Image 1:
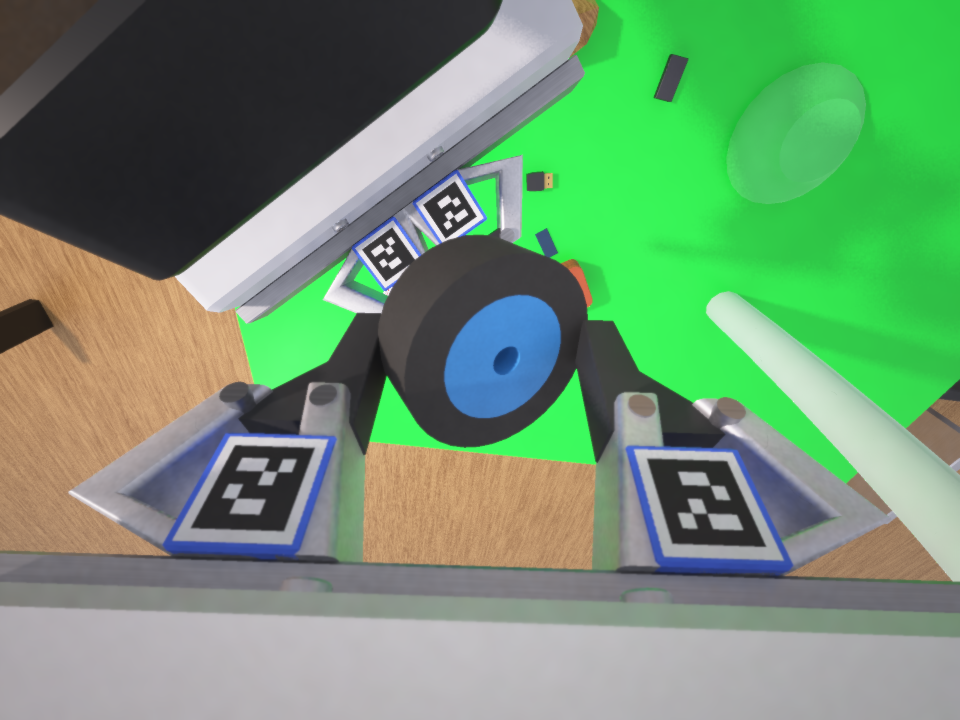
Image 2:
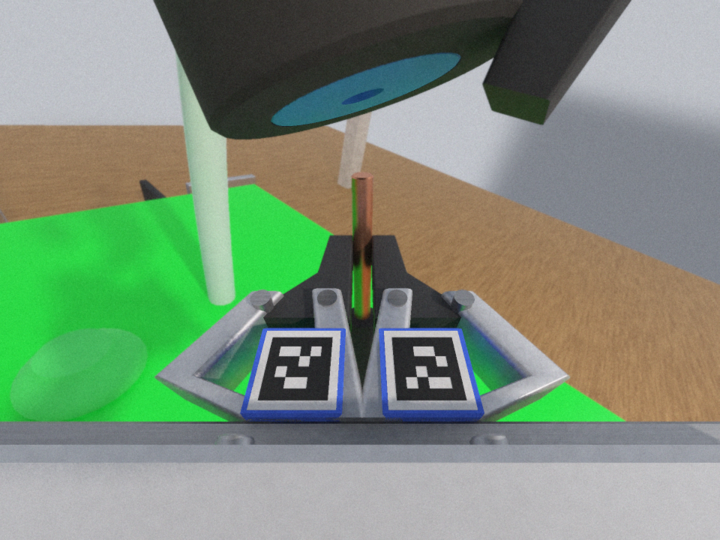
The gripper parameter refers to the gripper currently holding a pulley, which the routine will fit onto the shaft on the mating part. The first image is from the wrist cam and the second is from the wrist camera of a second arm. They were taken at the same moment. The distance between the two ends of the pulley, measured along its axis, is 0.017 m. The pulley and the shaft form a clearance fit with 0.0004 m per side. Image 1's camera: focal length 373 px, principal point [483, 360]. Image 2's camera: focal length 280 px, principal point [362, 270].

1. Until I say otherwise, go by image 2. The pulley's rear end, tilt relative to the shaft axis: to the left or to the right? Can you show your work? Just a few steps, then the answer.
Leading end at [362, 96]
10 mm back along its center line: [342, 15]
If it were straight, that would be at [362, 6]
The difference has a component of 20.4 px to the left
At about 7.47 px/mm, that's 20.4 / 7.47 = 2.7 mm
Its rear end leans asin(2.7 / 10) = 16° that way, so its leading end points to the right
Final answer: left
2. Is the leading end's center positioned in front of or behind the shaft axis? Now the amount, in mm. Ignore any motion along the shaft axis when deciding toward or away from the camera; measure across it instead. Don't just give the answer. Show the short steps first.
Image 2: leading end at [362, 96], shaft at [362, 174]
Image 1: leading end at [467, 328], shaft at [501, 360]
Let g be the gap along the axis, d the offset away from image 2's camera, and s the offset to the right in image 2
s ≈ 0.0 mm
In image 2 it looks 11.1 mm out along the axis: 0.96 g + 0.29 d = 11.1
In image 1 it looks -10.4 mm out along the axis: 0.52 g + 0.84 d + 0.15 s = -10.4
Solving: g = 18.8 mm, d = -24.0 mm
Final answer: 24.0 mm in front
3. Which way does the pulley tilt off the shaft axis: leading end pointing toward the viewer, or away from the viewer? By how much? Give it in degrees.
13° toward
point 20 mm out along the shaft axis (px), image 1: [517, 395]
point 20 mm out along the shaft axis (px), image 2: [362, 82]
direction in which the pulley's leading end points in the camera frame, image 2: [0.27, 0.89, 0.37]
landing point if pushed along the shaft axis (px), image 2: [362, 213]
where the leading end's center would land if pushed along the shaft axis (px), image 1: [458, 301]
